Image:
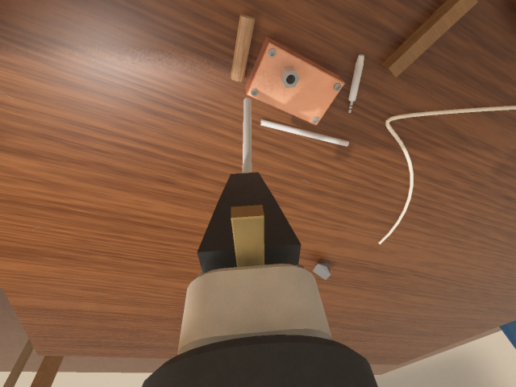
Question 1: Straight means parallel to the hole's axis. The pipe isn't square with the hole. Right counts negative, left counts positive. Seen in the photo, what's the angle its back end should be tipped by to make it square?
-7°

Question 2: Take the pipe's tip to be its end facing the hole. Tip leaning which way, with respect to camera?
Toward the camera.

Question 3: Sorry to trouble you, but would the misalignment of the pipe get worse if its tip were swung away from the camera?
No

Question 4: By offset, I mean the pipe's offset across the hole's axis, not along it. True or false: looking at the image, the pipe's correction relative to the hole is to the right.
True

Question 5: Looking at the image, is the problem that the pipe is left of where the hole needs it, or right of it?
It's left of it.

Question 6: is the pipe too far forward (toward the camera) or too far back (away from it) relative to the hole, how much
too far back, 3.7 mm
